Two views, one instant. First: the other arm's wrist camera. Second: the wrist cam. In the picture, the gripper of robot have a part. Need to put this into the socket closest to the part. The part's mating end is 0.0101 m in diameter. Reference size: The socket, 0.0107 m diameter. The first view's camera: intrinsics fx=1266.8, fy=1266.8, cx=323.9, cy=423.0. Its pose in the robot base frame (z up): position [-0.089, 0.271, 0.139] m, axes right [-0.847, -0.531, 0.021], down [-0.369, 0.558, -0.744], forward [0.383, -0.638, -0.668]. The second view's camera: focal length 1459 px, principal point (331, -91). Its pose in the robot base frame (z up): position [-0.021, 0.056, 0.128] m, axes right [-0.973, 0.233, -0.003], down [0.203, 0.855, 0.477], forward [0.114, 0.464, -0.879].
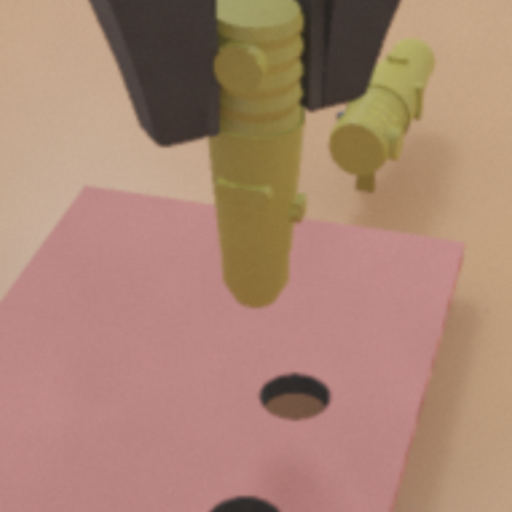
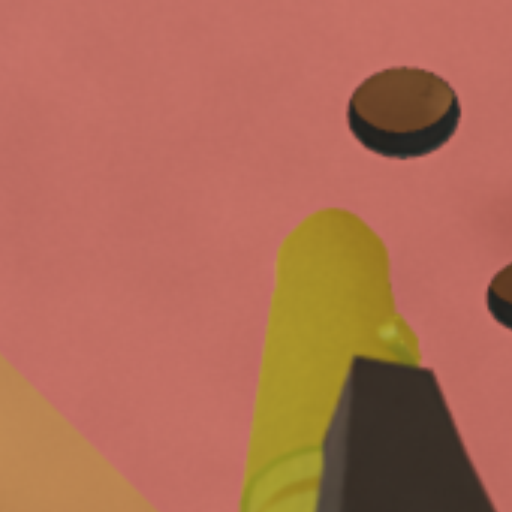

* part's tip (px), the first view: (255, 295)
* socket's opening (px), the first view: (295, 396)
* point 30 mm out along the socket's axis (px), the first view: (296, 235)
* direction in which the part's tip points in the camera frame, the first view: [-0.03, 0.75, 0.66]
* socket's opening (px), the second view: (403, 113)
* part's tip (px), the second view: (332, 236)
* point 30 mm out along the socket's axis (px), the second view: (418, 332)
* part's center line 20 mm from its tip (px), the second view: (333, 404)
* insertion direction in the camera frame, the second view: [0.00, -0.48, 0.88]
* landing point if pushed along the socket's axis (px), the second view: (333, 126)
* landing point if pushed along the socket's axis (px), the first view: (257, 379)

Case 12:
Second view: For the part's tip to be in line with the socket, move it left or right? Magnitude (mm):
right, 7.1 mm

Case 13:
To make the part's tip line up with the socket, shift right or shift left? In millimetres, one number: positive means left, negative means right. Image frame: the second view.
-7.1

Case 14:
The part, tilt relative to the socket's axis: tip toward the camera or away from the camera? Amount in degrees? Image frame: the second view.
away, 1 deg

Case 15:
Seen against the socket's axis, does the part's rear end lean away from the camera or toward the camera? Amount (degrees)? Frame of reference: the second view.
toward, 1 deg

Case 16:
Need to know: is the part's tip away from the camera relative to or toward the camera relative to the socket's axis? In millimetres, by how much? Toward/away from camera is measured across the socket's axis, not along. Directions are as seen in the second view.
away, 1.3 mm

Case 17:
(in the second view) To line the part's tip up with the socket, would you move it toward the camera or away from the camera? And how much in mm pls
toward, 1.3 mm

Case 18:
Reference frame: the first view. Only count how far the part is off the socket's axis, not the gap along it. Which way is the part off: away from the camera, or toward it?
away

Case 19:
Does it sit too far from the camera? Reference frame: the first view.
Yes.
